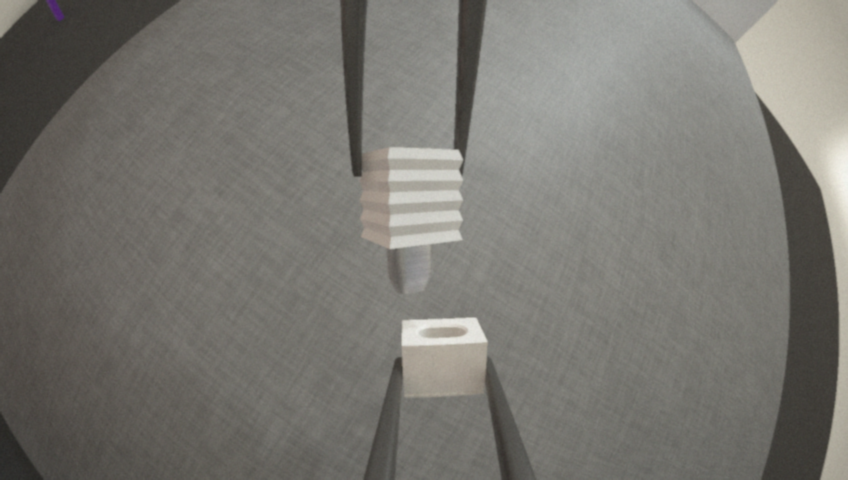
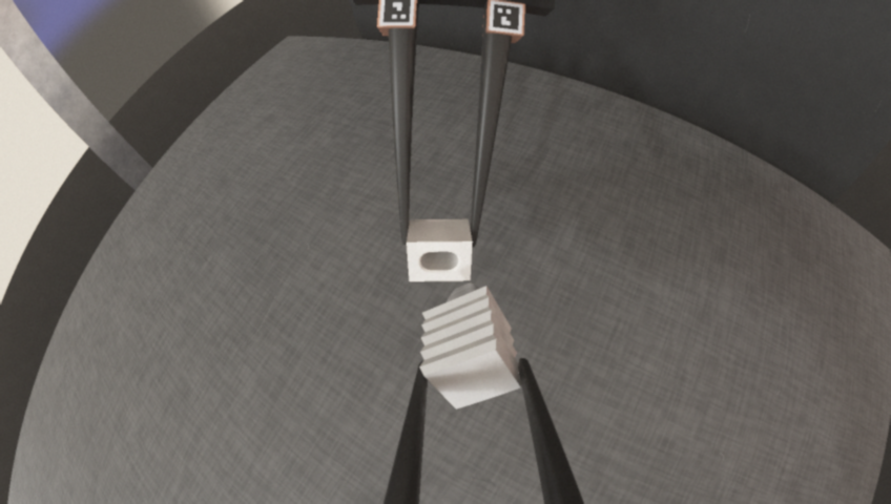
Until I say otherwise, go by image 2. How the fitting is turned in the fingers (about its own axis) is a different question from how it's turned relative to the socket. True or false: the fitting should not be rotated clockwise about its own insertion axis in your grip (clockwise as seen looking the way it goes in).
False
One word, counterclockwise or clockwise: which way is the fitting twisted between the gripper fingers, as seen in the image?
counterclockwise
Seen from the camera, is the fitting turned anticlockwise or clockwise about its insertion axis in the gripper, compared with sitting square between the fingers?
Anticlockwise
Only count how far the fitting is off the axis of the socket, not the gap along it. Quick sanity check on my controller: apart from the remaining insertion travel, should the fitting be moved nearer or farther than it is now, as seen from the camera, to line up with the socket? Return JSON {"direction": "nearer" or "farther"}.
{"direction": "nearer"}
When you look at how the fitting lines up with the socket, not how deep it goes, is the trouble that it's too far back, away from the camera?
Yes
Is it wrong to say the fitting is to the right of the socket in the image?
No
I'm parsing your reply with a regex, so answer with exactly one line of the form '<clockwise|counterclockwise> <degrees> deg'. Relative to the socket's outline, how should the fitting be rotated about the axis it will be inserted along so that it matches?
clockwise 28 deg
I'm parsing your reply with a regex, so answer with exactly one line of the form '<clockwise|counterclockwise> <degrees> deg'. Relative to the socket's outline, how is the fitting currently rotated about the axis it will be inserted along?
counterclockwise 28 deg
